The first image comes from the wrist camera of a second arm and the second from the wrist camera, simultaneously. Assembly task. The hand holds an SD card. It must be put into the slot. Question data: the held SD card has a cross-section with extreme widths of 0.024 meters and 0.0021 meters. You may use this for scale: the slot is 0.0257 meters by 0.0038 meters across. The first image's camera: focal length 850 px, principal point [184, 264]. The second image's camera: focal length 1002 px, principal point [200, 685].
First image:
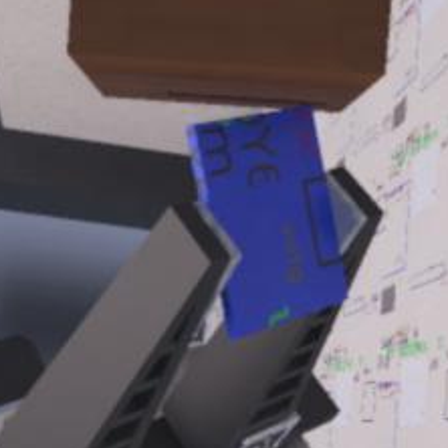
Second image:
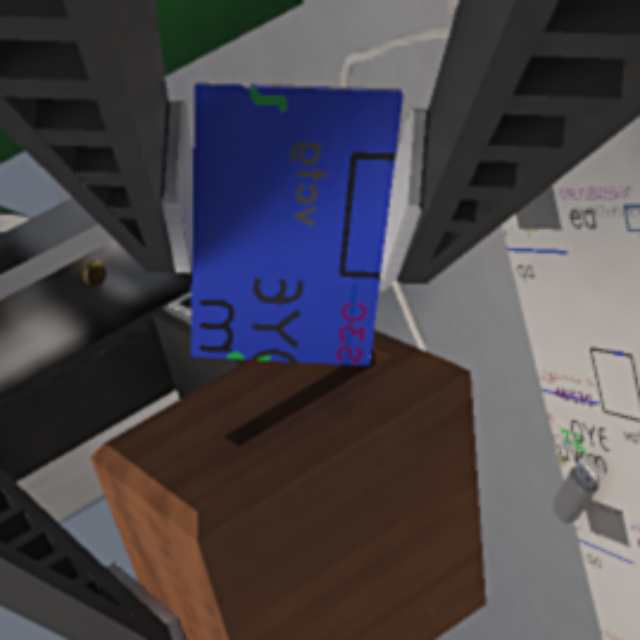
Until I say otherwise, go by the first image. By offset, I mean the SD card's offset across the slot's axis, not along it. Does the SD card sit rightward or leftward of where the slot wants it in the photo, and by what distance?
Rightward, 0.7 mm
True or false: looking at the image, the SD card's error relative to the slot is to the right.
True
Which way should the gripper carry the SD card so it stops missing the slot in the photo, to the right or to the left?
It should carry it to the left.
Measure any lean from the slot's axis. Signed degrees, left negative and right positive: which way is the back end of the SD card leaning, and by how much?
+16°
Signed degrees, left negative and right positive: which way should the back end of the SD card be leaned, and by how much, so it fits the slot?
-16°
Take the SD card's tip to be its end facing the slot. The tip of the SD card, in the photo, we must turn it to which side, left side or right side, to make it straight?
right
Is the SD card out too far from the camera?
No
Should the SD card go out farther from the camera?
Yes
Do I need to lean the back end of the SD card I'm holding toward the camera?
Yes.
